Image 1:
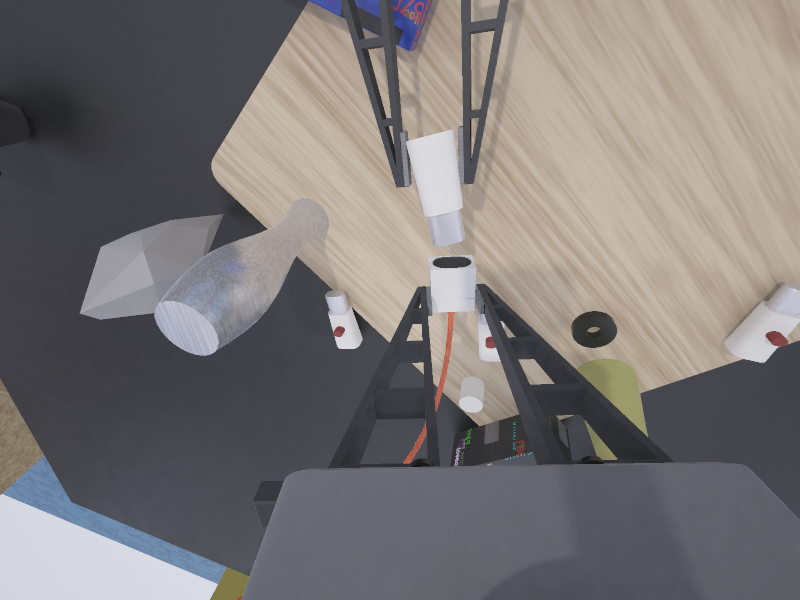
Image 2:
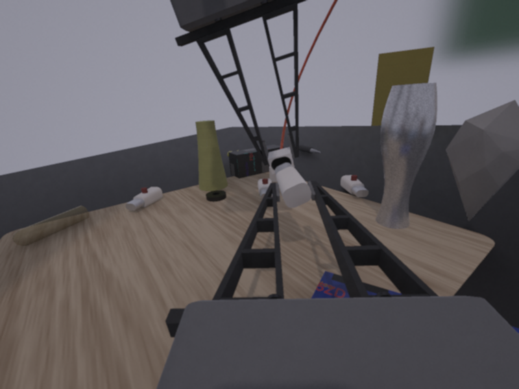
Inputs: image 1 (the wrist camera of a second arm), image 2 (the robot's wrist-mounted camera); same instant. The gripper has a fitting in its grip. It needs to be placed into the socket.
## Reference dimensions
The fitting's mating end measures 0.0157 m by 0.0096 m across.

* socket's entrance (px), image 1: (451, 262)
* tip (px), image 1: (449, 242)
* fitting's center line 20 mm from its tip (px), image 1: (441, 200)
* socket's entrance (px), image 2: (281, 163)
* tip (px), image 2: (283, 169)
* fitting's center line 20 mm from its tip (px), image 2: (288, 178)
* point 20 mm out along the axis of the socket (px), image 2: (281, 171)
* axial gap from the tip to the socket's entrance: 10 mm
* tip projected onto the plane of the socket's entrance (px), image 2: (282, 165)
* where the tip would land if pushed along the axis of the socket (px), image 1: (449, 260)
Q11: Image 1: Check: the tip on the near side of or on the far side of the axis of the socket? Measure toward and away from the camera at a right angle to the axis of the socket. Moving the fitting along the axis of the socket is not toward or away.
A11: far side
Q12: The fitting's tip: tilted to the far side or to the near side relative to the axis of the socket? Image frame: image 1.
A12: near side
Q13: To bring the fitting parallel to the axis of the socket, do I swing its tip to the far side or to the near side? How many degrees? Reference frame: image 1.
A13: 6.9° to the far side
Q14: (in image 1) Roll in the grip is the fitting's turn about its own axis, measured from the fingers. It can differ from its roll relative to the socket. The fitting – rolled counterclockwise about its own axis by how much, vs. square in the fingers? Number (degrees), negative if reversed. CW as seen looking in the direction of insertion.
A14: 21.3
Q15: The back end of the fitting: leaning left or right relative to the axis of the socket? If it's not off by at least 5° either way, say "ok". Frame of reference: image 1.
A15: left
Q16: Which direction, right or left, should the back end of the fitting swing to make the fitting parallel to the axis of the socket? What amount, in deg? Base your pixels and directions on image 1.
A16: 10.8° right
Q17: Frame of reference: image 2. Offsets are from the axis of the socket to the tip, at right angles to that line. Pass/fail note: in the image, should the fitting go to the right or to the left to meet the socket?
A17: To the left
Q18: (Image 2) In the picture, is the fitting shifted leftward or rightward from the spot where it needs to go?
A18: It's shifted rightward.
